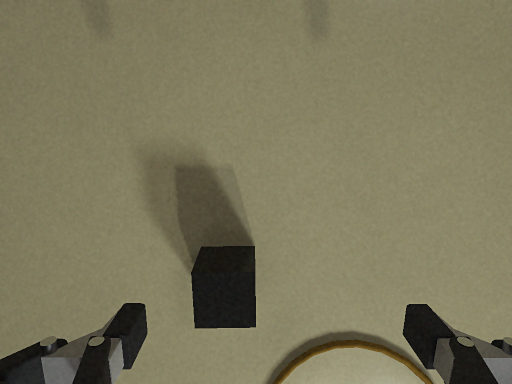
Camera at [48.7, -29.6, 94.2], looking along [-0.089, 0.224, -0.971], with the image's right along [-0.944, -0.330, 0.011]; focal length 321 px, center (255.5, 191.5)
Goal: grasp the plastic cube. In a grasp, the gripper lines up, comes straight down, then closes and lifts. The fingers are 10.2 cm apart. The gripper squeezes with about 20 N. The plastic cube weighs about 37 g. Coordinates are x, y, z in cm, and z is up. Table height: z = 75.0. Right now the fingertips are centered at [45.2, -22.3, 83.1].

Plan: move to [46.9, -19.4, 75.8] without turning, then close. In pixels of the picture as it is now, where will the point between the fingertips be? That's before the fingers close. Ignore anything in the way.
[226, 278]

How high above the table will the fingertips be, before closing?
0.8 cm

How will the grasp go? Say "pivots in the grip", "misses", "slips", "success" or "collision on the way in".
success

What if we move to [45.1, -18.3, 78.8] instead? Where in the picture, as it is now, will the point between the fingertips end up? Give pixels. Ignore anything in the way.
[247, 332]

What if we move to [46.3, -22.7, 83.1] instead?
[252, 302]

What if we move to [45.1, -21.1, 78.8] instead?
[263, 288]

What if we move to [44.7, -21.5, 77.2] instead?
[273, 270]

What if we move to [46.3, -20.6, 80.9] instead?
[238, 314]

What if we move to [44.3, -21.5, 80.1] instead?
[283, 301]

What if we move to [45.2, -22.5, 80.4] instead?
[273, 281]

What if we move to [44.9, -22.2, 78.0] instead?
[273, 264]
